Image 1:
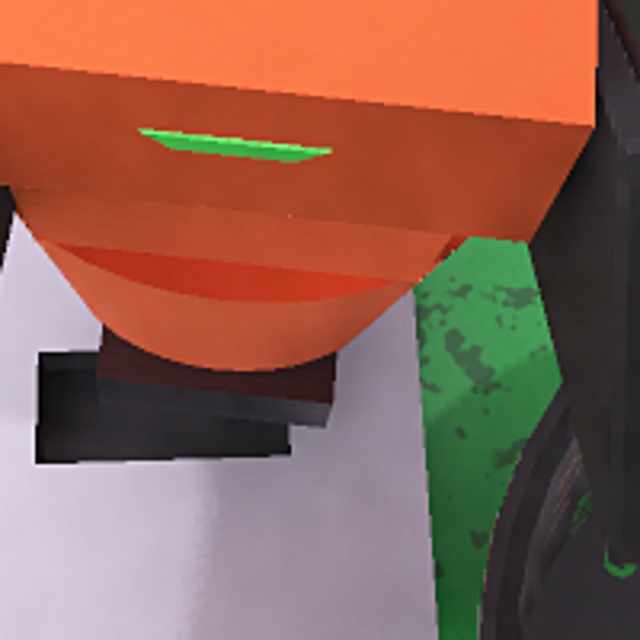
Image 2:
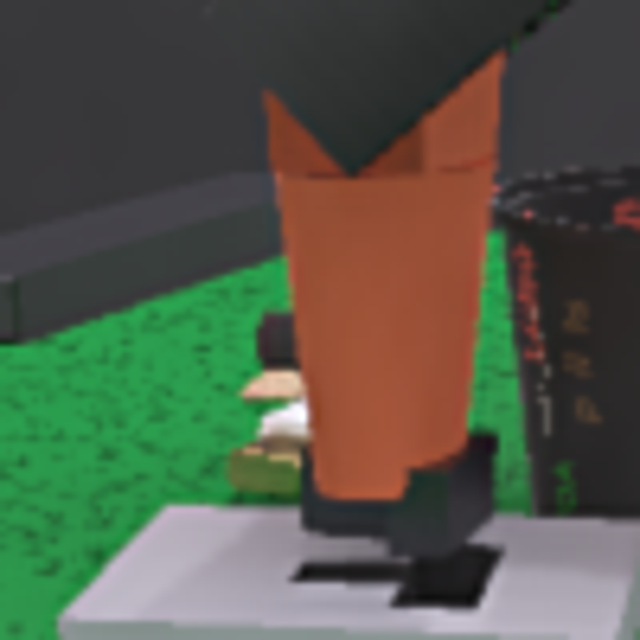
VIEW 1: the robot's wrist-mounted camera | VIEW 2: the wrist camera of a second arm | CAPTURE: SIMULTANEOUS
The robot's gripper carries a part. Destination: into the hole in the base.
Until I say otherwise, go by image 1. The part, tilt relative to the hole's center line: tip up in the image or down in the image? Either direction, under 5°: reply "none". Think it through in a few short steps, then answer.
Tip at (224, 306)
50 mm back along its center line: (244, 87)
If it were straight, that would be at (204, 90)
The difference has a component of 2.6 px up in the image
At about 15.29 px/mm, that's 2.6 / 15.29 = 0.2 mm
Its rear end leans asin(0.2 / 50) = 0° that way
Answer: none

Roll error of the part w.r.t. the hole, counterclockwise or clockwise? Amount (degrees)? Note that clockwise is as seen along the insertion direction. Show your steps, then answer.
Across its tip, its midline runs from (120, 295) to (327, 317)
Matched to the hole, that would run from (119, 308) to (327, 304)
So it's rolled about 7° clockwise
Answer: clockwise, 7°

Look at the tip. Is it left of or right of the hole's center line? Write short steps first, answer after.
Tip at (224, 306), hole at (162, 332)
Gap along the axis ≈ 2.6 mm
Pushed straight in, it lands at (224, 314)
Its miss has a component of 62.3 px right
Scale that way ≈ 11.6 px/mm
Offset = 62.3 / 11.6 = 5.4 mm
Answer: right

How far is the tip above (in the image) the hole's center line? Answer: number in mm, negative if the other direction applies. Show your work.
Tip at (224, 306), hole at (162, 332)
Gap along the axis ≈ 2.6 mm
Pushed straight in, it lands at (224, 314)
Its miss has a component of 17.4 px up in the image
Scale that way ≈ 11.62 px/mm
Offset = 17.4 / 11.62 = 1.5 mm
Answer: 1.5
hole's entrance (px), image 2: (394, 573)
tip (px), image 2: (391, 534)
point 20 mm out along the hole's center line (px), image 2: (390, 391)
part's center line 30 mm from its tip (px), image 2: (388, 260)
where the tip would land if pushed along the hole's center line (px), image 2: (391, 557)

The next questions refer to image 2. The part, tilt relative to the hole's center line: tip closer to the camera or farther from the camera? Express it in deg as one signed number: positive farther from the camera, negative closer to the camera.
-3

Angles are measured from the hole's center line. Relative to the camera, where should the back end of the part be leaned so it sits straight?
Toward the camera
